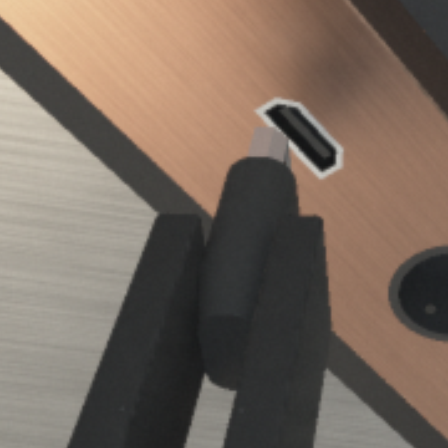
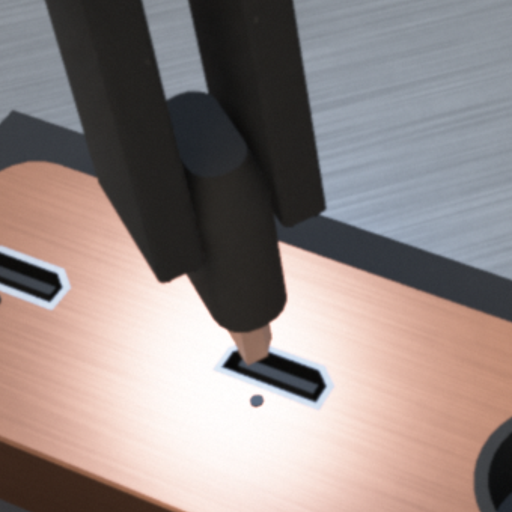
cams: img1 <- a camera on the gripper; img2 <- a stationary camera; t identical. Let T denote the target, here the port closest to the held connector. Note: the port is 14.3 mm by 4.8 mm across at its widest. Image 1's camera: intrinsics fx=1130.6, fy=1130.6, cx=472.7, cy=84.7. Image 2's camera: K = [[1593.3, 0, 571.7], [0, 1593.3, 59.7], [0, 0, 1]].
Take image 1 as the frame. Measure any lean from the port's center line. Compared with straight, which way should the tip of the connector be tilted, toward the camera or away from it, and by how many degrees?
Away from the camera, 2.6°
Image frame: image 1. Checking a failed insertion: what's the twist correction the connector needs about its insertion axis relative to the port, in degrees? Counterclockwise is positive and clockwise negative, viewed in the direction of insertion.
34.2°
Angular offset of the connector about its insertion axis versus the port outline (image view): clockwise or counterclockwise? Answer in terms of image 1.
clockwise
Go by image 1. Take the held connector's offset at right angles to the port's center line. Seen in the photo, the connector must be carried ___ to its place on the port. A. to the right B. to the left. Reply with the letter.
A
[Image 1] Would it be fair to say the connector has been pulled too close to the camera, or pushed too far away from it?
pulled
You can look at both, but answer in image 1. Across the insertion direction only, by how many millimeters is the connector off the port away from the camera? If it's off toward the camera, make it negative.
-1.8 mm
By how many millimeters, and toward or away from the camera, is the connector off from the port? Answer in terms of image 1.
1.8 mm toward the camera.
